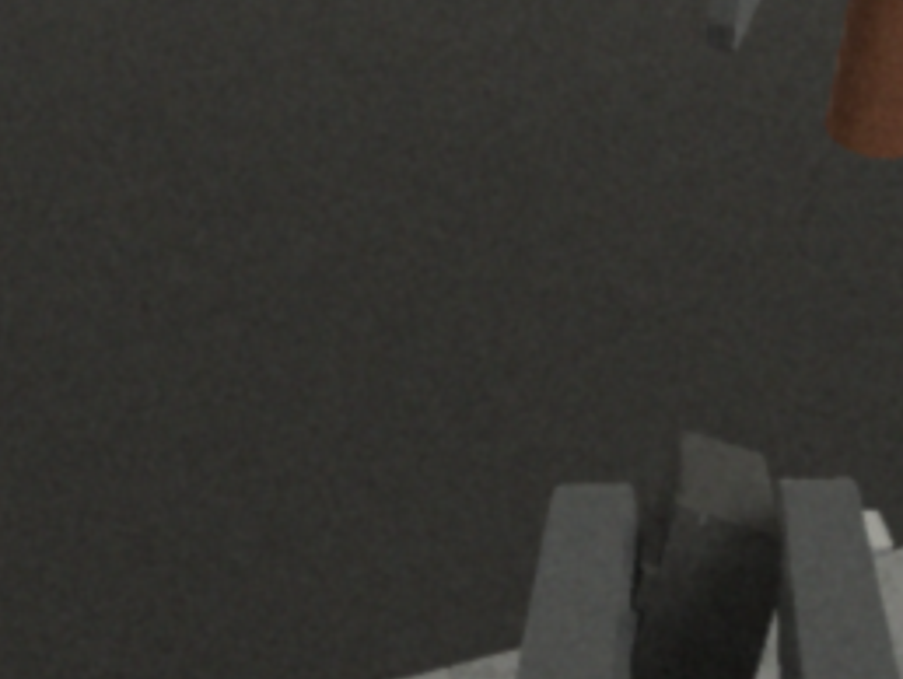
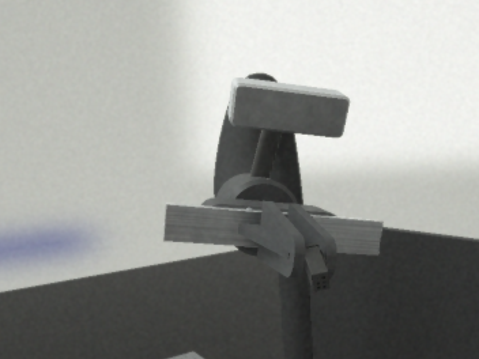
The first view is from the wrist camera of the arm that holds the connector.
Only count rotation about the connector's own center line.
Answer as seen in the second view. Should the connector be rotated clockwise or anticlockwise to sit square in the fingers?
clockwise
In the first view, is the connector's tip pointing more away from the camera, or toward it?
away
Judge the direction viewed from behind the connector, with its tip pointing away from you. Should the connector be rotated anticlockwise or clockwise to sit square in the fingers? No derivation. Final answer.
anticlockwise
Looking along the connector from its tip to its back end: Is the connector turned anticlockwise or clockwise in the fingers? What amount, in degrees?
anticlockwise, 18 deg
